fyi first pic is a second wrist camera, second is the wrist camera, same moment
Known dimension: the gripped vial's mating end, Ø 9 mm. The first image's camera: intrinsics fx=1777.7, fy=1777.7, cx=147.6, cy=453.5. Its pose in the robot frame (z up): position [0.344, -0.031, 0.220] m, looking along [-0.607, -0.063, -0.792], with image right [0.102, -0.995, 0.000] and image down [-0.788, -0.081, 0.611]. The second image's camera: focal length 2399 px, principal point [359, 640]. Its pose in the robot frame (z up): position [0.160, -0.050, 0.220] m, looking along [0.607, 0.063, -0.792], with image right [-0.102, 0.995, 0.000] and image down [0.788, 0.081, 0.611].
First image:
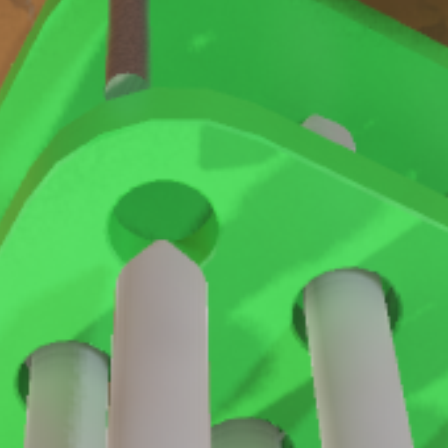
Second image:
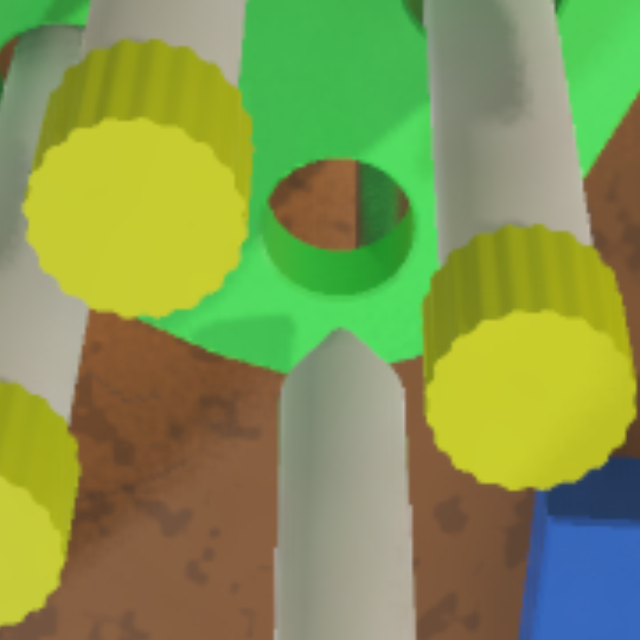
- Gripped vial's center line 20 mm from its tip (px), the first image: [160, 356]
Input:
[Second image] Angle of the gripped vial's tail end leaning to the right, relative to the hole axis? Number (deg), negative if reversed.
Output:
1
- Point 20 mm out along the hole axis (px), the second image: [336, 364]
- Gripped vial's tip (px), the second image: [341, 340]
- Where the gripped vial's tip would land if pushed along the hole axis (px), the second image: [341, 274]
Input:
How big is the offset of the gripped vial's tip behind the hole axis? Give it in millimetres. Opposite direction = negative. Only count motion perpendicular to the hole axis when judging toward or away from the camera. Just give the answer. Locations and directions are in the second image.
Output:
3.9
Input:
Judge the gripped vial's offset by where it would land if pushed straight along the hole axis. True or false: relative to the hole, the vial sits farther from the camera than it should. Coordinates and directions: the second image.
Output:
True
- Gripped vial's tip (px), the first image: [161, 249]
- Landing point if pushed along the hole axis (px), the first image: [161, 199]
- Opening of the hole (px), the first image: [163, 231]
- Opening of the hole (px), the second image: [338, 230]
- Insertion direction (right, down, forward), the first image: [0.00, -0.61, 0.79]
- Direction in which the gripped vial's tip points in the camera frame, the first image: [0.01, -0.59, 0.81]
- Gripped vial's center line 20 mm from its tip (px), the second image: [343, 496]
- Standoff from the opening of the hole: 10.1 mm
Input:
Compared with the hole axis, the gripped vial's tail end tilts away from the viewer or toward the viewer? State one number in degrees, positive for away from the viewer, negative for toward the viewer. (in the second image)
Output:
1
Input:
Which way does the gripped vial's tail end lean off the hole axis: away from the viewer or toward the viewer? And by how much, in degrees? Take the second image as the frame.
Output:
1 degree away
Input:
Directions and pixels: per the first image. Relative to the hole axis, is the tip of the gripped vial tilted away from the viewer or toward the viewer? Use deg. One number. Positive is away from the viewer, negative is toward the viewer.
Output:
1
